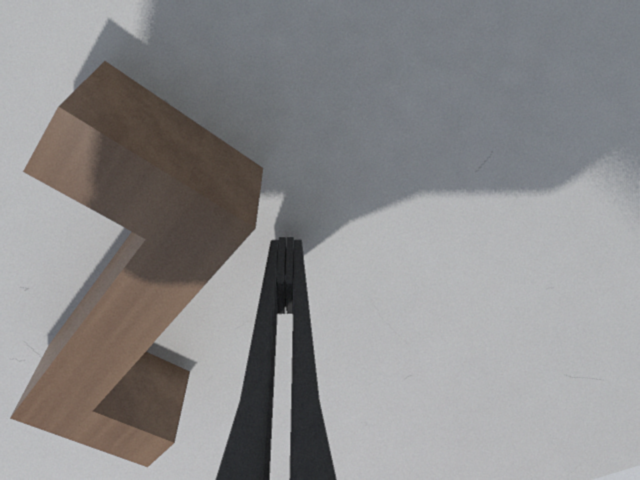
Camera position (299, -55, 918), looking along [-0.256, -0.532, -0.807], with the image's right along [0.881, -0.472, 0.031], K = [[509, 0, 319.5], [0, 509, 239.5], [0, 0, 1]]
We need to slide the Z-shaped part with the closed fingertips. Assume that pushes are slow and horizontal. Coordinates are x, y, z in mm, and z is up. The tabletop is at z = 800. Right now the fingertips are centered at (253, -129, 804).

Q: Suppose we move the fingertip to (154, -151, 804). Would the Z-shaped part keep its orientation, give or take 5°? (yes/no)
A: no

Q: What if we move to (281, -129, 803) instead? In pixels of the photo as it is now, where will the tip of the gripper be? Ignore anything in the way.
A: (375, 210)
